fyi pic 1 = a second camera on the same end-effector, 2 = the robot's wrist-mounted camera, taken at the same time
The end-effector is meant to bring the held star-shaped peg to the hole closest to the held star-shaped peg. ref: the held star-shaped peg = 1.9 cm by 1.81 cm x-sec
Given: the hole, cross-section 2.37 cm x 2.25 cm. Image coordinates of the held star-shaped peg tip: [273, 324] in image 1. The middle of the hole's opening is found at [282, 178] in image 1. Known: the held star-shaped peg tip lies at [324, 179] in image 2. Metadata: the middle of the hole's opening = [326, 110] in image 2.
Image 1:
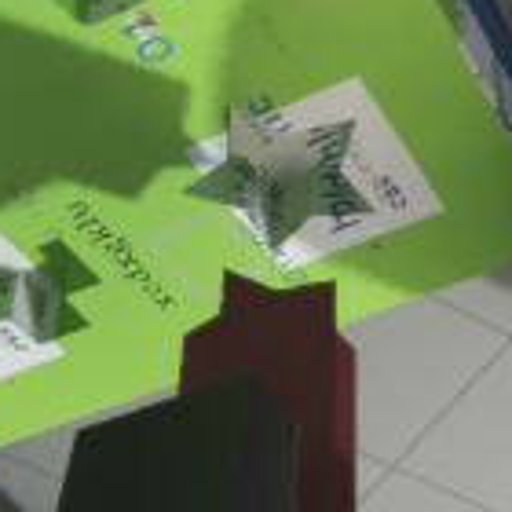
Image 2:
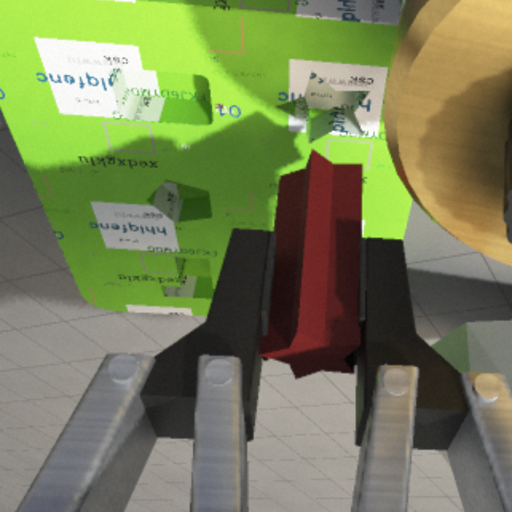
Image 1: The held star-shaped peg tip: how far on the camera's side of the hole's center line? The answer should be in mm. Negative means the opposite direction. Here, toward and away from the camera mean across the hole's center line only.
-1
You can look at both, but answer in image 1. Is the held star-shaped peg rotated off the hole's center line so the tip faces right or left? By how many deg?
0 degrees
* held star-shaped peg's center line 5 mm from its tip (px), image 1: [271, 360]
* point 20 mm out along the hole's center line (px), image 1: [276, 306]
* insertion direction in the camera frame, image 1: [0.00, -0.79, 0.62]
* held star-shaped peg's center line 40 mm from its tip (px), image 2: [314, 337]
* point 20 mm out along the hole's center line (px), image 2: [321, 171]
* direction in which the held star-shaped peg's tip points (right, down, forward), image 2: [0.01, -0.78, 0.62]
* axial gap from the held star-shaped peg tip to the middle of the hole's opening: 22 mm
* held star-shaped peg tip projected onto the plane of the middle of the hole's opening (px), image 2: [328, 113]
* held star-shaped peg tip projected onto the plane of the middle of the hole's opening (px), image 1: [280, 185]
